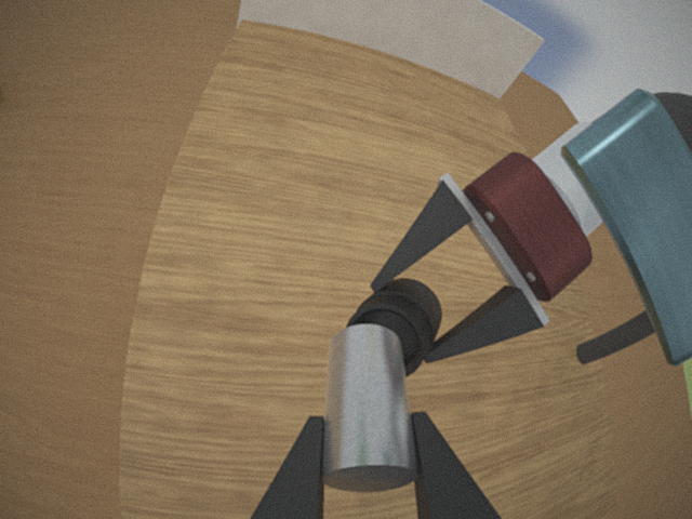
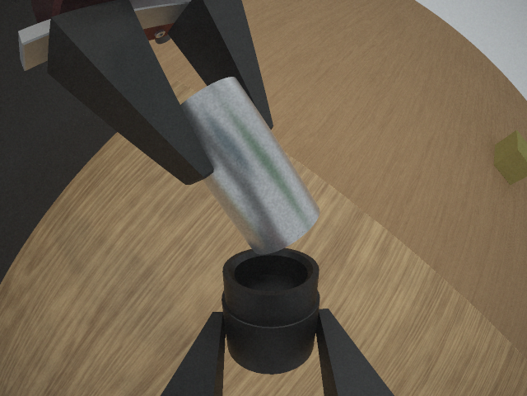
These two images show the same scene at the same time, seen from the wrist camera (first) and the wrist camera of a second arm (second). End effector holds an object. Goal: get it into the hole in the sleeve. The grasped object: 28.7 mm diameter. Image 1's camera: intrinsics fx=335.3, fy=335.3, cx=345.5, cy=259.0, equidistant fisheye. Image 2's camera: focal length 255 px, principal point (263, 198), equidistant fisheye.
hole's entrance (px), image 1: (383, 343)
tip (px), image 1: (364, 349)
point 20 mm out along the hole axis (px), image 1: (368, 364)
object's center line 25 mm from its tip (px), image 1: (367, 403)
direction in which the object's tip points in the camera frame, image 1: [0.01, -0.57, 0.82]
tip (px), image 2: (285, 227)
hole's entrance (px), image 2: (270, 267)
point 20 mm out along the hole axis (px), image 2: (270, 219)
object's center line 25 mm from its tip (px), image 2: (247, 170)
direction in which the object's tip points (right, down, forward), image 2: [0.54, 0.81, 0.23]
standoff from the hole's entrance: 16.8 mm
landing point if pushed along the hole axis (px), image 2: (284, 267)
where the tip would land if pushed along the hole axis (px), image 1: (378, 333)

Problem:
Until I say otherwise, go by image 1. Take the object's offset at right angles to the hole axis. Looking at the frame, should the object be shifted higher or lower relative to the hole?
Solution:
Lower

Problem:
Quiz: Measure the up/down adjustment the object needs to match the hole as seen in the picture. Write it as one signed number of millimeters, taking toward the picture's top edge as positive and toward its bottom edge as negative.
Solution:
-4.5 mm

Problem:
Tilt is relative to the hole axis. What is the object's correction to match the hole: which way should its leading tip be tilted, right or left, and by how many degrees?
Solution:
Right, 21 degrees

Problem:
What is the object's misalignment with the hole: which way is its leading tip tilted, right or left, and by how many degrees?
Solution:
Left, 21 degrees

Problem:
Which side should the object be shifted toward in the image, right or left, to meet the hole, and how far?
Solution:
Right, 2.8 mm

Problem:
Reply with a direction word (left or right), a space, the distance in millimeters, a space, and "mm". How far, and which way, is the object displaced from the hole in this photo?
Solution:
left 2.8 mm

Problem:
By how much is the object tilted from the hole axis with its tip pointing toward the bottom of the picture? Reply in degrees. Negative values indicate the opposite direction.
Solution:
-24

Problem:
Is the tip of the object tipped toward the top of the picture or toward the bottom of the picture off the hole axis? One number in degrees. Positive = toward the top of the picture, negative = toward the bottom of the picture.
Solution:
24

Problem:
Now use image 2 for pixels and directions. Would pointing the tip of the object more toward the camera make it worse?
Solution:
No

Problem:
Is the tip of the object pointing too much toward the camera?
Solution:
No
